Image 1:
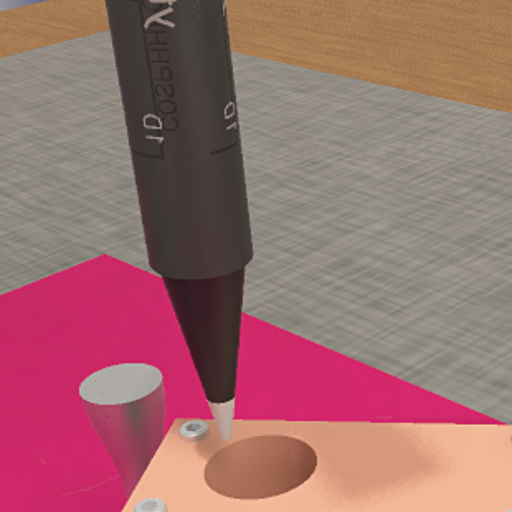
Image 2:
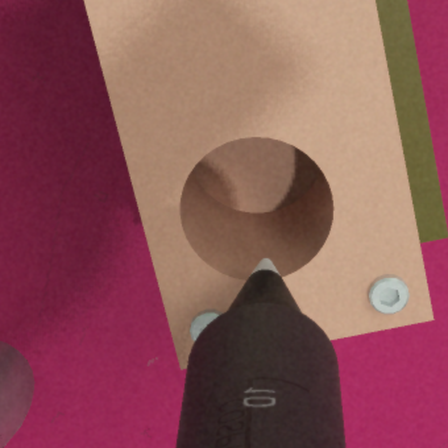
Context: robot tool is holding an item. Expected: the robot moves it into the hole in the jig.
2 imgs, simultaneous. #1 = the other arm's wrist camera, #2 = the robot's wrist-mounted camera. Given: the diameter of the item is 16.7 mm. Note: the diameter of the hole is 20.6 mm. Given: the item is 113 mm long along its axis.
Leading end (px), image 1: (226, 437)
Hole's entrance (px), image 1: (260, 466)
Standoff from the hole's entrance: 6.0 mm
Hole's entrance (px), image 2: (257, 210)
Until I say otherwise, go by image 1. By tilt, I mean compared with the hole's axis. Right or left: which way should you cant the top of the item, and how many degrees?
Left, 2.3 degrees
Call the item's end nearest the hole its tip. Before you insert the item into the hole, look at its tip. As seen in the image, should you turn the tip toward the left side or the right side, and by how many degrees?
The right side, 2.3 degrees
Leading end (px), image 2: (265, 264)
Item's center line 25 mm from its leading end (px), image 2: (263, 338)
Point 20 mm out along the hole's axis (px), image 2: (257, 267)
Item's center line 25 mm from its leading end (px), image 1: (209, 312)
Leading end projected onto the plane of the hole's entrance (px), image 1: (231, 465)
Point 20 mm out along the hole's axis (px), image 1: (244, 370)
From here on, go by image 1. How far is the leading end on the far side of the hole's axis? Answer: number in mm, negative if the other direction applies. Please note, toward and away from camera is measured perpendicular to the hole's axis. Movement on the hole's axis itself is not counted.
1.9
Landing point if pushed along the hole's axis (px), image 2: (265, 247)
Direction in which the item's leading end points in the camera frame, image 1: [0.01, 0.83, 0.55]
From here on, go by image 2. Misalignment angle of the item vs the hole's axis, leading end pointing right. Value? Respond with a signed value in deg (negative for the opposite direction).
0.8
